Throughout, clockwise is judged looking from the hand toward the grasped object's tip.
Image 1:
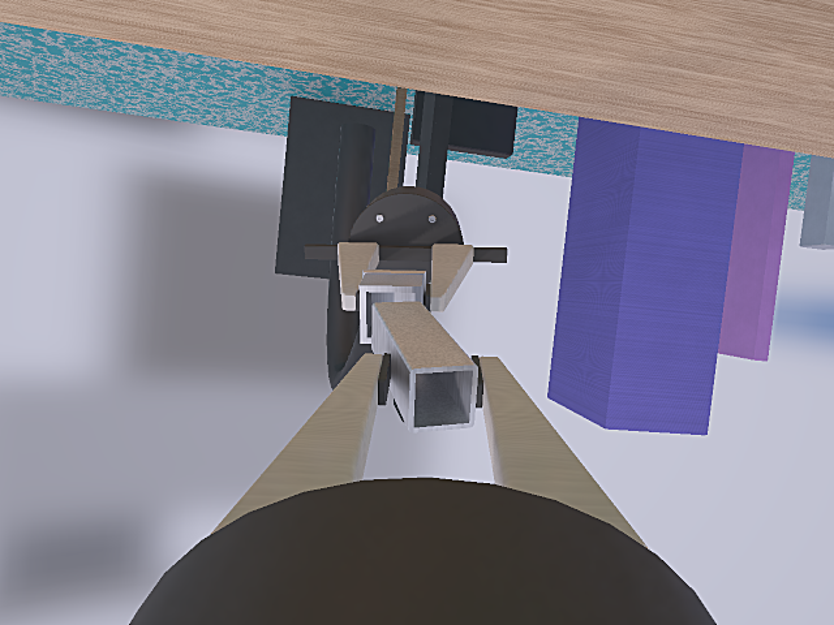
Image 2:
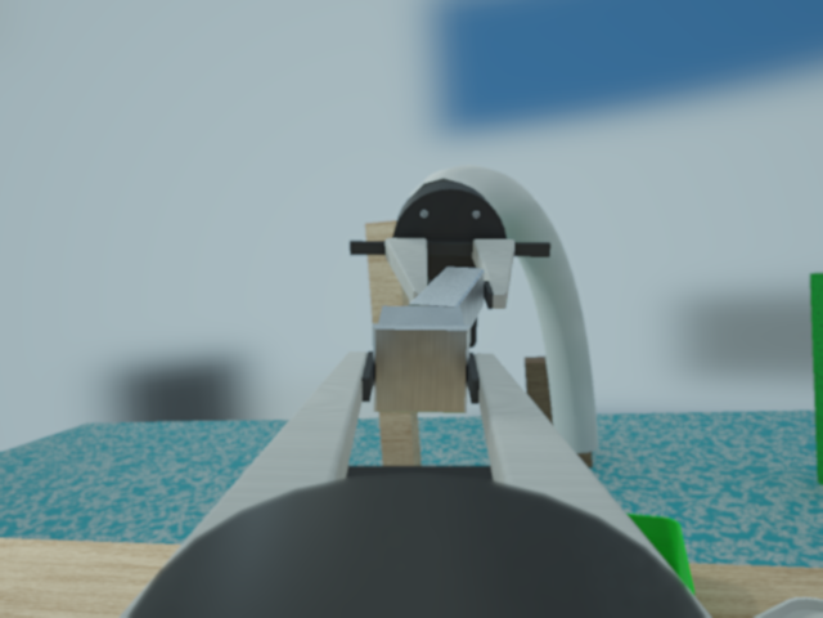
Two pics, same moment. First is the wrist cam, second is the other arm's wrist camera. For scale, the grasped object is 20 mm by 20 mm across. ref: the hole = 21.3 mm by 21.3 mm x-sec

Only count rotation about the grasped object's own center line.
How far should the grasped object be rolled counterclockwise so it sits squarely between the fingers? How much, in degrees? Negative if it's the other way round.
1
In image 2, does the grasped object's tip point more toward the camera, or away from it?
toward
